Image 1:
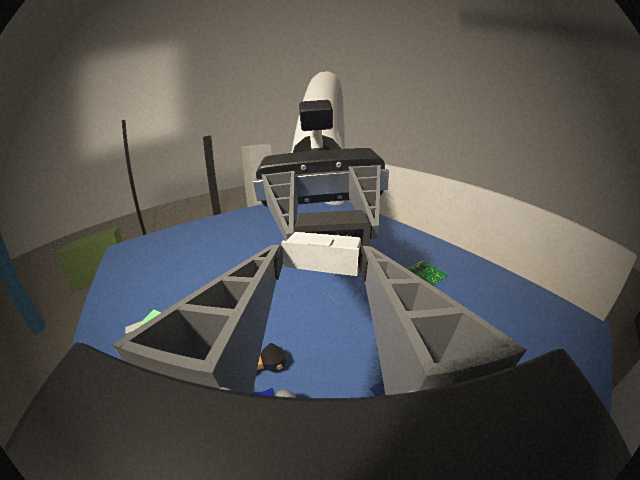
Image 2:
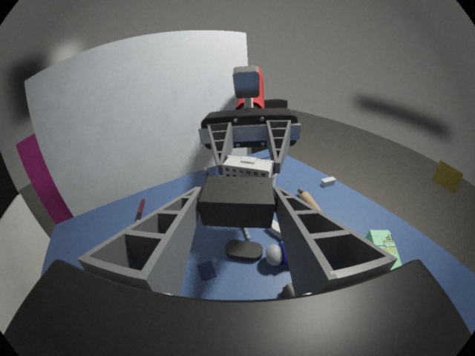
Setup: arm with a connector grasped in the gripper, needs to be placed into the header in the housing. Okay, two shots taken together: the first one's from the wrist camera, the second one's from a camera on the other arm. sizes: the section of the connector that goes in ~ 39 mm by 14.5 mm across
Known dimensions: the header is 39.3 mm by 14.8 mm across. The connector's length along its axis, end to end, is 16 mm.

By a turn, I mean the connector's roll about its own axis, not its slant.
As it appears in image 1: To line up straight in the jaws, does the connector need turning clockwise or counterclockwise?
Clockwise

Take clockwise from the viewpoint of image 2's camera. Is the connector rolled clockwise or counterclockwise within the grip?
Clockwise
